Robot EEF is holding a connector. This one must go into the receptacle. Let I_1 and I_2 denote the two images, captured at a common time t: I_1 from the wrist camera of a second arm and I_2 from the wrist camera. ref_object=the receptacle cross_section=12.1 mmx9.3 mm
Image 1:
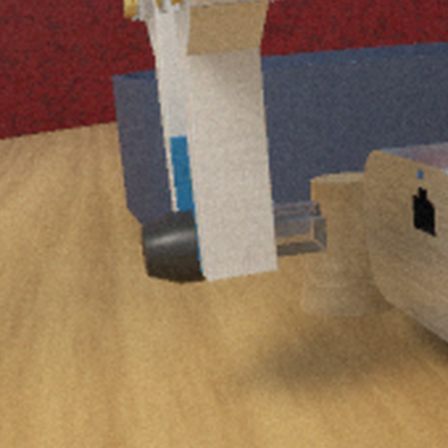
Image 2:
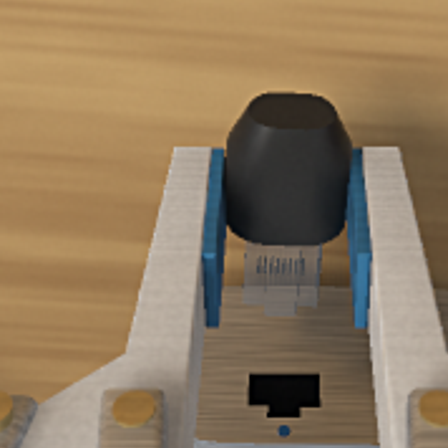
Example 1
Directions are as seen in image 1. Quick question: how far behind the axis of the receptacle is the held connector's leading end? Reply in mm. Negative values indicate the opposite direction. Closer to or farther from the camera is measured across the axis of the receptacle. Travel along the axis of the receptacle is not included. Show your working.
Image 1: tip at [319, 229], receptacle at [423, 215]
Image 2: tip at [279, 291], receptacle at [284, 389]
Let g be the gap along the axis, d the offset away from image 1's camera, and s the offset downward in image 1
s ≈ 0.0 mm
In image 1 it looks 20.8 mm out along the axis: 0.94 g + 0.35 d = 20.8
In image 2 it looks -1.0 mm across the axis (right is positive): 0.98 d - 0.22 s = -1.0
Solving: g = 22.5 mm, d = -1.0 mm
Answer: -1.0

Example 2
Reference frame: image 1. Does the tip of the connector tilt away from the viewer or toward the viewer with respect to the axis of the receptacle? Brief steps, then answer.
If it were straight, the connector would be seen about 75° from end-on
It's seen about 77° from end-on
Its back end leans 77 - 75 = 2° away from the viewer, so its tip points toward the viewer
Answer: Toward

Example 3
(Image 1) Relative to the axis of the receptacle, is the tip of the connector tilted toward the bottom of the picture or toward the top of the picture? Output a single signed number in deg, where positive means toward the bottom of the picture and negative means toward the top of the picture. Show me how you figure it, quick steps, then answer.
Tip at [319, 229]
30 mm back along its center line: [168, 248]
If it were straight, that would be at [169, 252]
The difference has a component of 3.8 px toward the top of the picture
At about 5.19 px/mm, that's 3.8 / 5.19 = 0.7 mm
Its back end leans asin(0.7 / 30) = 1° that way, so its tip points toward the bottom of the picture
Answer: +1

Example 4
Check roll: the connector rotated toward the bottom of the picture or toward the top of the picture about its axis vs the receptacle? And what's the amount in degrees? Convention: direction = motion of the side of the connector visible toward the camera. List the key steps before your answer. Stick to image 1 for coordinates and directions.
Across its tip, its midline runs from [317, 207] to [320, 250]
Matched to the receptacle, that would run from [317, 207] to [320, 250]
So it's rolled about 0°
Answer: 0°
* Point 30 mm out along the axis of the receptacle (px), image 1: [282, 235]
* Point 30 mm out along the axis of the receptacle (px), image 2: [287, 254]
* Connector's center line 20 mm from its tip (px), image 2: [286, 192]
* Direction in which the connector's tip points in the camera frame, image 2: [-0.05, 0.85, 0.52]
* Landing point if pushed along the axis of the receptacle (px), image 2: [278, 390]
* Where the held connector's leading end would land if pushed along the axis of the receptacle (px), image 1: [425, 214]

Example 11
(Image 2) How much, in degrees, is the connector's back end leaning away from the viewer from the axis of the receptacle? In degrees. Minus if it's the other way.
-1
